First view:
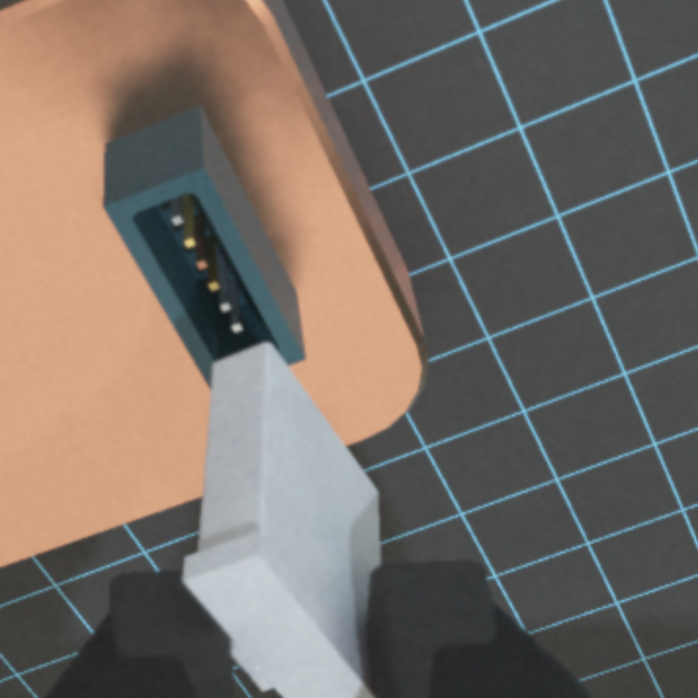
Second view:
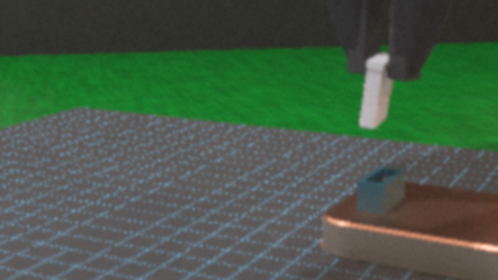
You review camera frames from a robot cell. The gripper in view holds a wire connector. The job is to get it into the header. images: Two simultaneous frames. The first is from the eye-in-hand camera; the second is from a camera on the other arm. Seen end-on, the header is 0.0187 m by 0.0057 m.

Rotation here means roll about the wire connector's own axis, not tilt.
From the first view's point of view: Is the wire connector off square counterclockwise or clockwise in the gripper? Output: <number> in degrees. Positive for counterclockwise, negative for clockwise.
+30

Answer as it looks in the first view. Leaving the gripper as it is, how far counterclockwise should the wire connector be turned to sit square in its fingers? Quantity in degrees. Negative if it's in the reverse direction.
-30

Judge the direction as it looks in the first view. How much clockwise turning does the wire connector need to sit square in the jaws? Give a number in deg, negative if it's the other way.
+30
